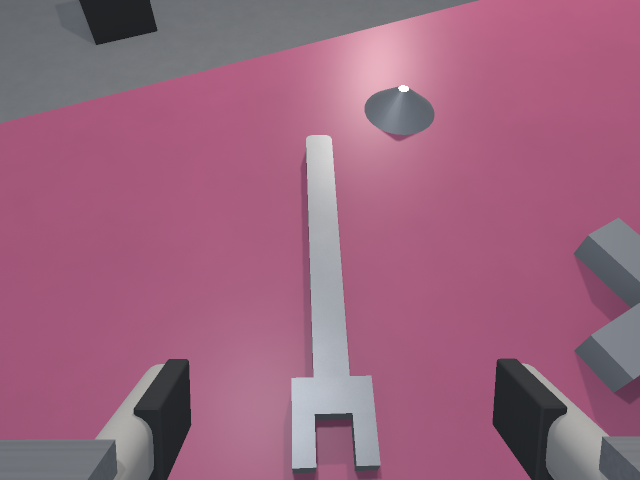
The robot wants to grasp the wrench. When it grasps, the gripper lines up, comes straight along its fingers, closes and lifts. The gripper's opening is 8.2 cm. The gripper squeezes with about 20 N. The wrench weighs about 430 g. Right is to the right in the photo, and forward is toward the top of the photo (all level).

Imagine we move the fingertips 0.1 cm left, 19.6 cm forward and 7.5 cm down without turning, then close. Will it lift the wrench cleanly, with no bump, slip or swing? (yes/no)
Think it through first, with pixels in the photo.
Open fingertips: (260, 121) and (391, 123)
Their height above the table: 5.4 cm
Way in: clear.
Between the pads: nothing. They close 5.2 cm to the side of it.
Answer: no

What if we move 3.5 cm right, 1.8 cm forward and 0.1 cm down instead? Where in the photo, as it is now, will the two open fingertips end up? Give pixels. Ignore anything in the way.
(321, 334) and (597, 334)

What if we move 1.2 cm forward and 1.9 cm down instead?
(208, 375) and (467, 375)

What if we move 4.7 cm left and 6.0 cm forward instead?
(78, 214) and (320, 216)
